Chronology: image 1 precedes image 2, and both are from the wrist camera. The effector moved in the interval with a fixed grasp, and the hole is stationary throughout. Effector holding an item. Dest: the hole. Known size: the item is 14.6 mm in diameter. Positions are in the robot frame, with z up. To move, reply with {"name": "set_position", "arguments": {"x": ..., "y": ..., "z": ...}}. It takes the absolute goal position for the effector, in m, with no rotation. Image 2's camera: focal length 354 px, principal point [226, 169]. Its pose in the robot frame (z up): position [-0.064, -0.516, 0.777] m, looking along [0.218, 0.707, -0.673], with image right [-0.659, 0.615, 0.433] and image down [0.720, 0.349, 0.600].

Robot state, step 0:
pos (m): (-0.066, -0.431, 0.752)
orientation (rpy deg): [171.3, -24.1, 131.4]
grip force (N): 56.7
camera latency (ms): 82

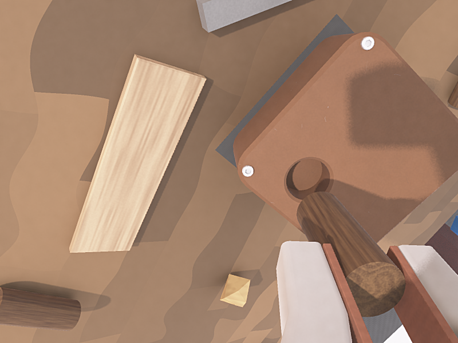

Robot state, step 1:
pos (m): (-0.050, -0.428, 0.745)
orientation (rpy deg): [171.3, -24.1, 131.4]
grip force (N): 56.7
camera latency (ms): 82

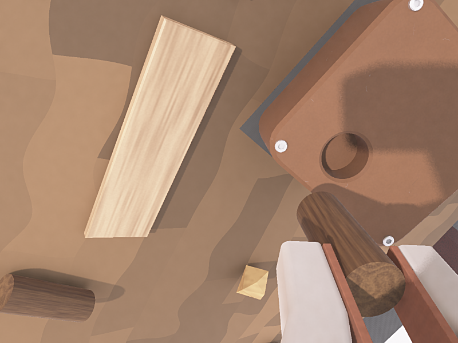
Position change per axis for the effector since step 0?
(0.016, 0.003, -0.007)
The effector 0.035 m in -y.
{"name": "set_position", "arguments": {"x": -0.050, "y": -0.463, "z": 0.745}}
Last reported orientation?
[171.3, -24.1, 131.4]
